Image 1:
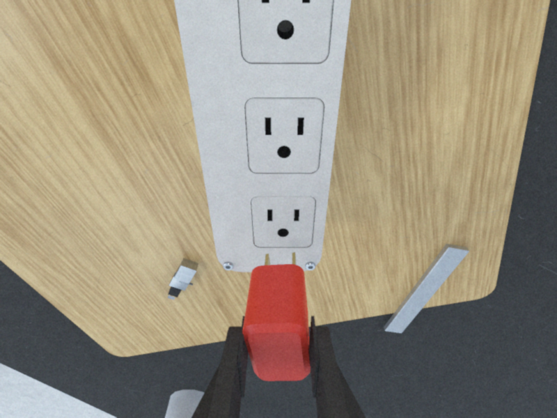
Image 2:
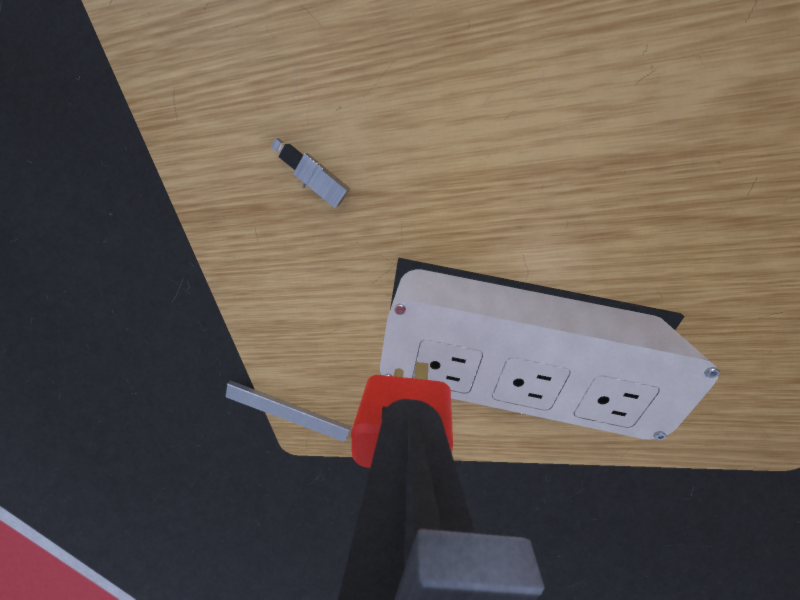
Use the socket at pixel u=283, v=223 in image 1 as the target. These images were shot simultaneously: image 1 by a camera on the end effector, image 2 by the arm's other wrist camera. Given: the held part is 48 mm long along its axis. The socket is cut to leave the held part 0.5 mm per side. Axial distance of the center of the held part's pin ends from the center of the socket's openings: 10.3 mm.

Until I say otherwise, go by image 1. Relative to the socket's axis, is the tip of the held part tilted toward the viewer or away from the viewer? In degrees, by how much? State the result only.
away, 1.3°

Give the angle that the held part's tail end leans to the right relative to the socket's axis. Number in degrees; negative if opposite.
-2.3

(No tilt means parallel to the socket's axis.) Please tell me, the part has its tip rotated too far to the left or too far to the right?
Too far to the right.

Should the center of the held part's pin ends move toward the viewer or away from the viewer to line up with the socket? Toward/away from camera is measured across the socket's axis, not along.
toward

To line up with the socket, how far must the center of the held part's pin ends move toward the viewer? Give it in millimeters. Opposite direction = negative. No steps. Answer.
17.8

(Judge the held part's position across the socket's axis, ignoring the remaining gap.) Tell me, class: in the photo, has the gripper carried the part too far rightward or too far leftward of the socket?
It has carried it too far leftward.

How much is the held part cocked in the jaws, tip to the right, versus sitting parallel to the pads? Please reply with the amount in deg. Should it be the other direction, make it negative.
2.3

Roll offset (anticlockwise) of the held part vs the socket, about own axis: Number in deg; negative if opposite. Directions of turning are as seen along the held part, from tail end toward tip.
6.4

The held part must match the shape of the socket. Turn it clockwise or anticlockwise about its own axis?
clockwise
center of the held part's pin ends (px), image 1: (282, 264)
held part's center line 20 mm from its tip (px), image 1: (280, 297)
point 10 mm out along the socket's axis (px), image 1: (283, 237)
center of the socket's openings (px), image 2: (446, 367)
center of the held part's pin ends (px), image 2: (410, 372)
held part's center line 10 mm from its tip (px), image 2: (409, 386)
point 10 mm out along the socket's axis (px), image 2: (445, 380)
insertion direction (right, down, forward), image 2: [0.13, -0.47, 0.87]
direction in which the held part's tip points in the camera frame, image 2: [0.10, -0.44, 0.89]
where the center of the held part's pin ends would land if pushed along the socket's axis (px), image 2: (413, 359)
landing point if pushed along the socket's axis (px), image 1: (282, 250)
